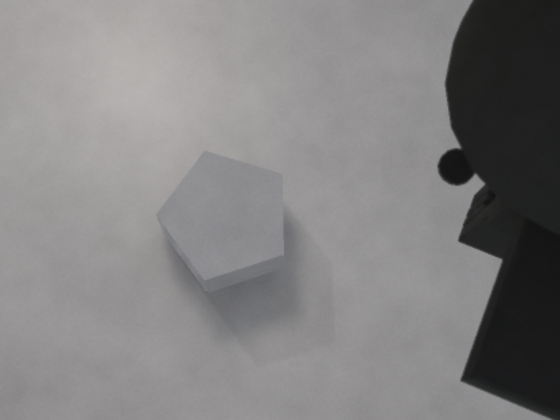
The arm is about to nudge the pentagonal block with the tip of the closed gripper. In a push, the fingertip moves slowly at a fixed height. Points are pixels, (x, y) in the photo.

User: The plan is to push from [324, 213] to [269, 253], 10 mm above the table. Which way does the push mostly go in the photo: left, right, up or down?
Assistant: left

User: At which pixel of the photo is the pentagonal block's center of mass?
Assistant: [226, 223]

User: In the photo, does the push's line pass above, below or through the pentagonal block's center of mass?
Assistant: Below it

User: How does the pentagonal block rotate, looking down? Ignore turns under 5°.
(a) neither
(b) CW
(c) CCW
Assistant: b
